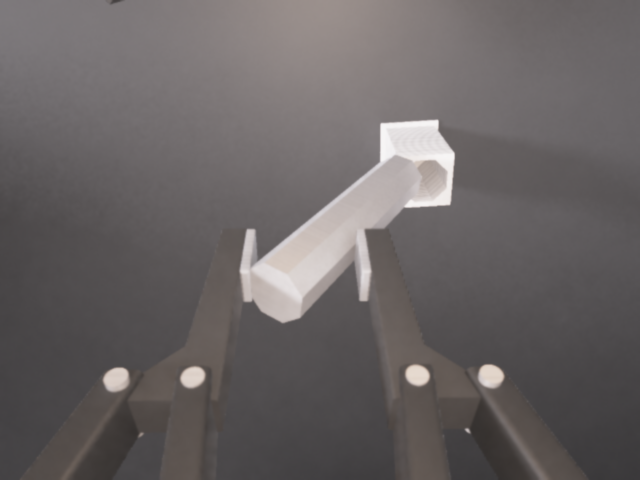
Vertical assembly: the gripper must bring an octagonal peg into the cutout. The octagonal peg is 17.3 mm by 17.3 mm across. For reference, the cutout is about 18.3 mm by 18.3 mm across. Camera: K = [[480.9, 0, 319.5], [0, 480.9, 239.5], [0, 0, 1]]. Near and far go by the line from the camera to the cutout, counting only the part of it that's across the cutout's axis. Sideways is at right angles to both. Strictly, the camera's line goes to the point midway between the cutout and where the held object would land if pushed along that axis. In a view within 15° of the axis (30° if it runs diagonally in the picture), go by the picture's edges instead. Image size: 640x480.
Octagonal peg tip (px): (399, 177)
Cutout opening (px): (424, 181)
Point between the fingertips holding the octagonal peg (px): (305, 243)
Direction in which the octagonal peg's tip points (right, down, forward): [0.51, -0.46, 0.72]
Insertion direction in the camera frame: [-0.01, -0.50, 0.87]
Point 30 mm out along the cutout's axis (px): (441, 215)
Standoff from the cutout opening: 0.50 cm
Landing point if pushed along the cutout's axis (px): (397, 172)
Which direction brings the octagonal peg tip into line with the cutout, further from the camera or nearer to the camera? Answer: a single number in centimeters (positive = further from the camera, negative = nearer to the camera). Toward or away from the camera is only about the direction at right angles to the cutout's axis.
0.86
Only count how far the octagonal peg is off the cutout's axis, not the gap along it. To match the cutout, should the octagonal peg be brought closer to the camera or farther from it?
Farther
